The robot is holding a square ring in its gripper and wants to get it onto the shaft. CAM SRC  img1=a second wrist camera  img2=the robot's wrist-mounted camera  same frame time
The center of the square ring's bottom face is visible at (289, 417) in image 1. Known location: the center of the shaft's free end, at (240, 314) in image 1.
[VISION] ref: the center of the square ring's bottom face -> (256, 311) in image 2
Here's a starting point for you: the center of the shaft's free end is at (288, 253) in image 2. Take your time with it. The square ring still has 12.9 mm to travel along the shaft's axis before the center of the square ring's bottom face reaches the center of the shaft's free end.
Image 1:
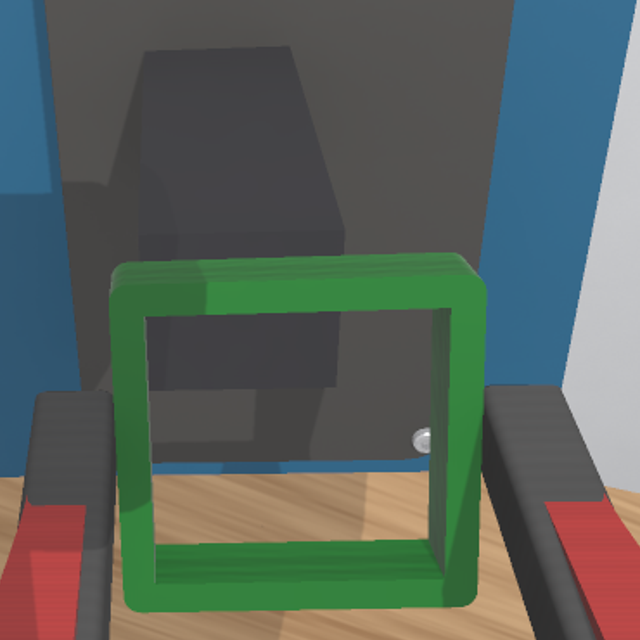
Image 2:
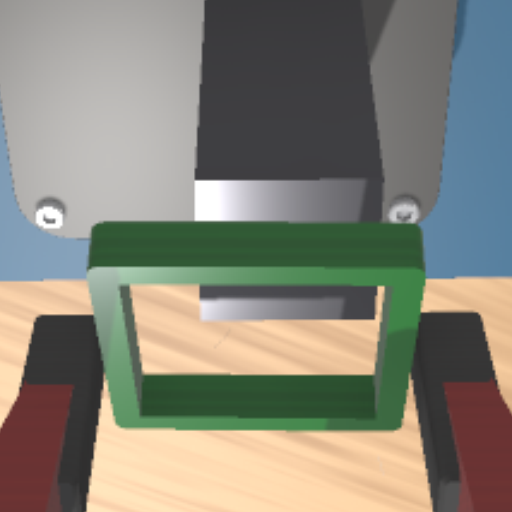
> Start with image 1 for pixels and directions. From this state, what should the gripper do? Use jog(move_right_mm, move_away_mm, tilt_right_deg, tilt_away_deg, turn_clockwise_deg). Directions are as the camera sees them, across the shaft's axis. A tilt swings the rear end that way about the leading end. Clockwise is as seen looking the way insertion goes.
jog(-3.4, -2.7, -2, 15, 0)
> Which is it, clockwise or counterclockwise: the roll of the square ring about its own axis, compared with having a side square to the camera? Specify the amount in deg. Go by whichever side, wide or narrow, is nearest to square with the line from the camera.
13° clockwise
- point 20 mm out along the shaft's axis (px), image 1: (257, 458)
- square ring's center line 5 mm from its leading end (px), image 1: (296, 446)
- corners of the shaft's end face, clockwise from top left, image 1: (137, 235), (345, 229), (336, 387), (146, 390)
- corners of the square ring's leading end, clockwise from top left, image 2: (89, 219), (423, 220), (398, 388), (119, 386)
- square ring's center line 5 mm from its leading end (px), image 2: (256, 350)
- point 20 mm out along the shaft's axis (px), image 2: (292, 371)
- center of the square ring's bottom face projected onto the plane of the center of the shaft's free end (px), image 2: (256, 238)
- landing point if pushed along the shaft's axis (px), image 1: (275, 330)
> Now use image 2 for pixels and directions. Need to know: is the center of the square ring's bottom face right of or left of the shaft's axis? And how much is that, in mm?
4 mm left
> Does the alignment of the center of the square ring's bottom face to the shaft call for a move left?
no
